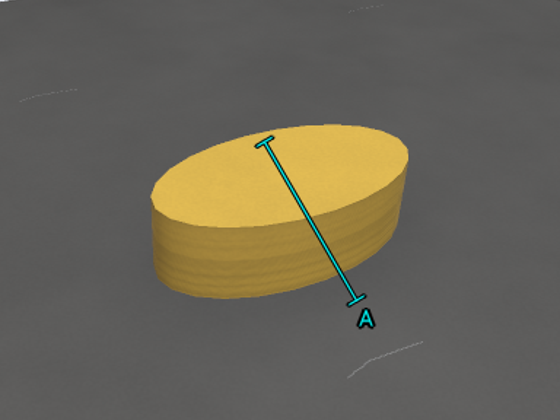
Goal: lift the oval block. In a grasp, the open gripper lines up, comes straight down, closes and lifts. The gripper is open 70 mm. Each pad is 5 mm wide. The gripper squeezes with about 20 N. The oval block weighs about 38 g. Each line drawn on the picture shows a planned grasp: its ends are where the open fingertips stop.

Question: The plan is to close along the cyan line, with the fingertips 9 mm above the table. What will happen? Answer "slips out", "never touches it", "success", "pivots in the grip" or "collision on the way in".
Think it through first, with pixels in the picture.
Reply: Open fingertips: (264, 141) and (356, 300)
Way in: clear.
The fingers overlap it by 11 mm from their tips.
Width at the pads: 39 mm
Once gripped, the pads press on it about 5° from head-on.
Weight: about 38 g
Center of mass: (284, 204), 5 mm horizontally from the middle of where it's gripped
The pads can hold that.
Answer: success
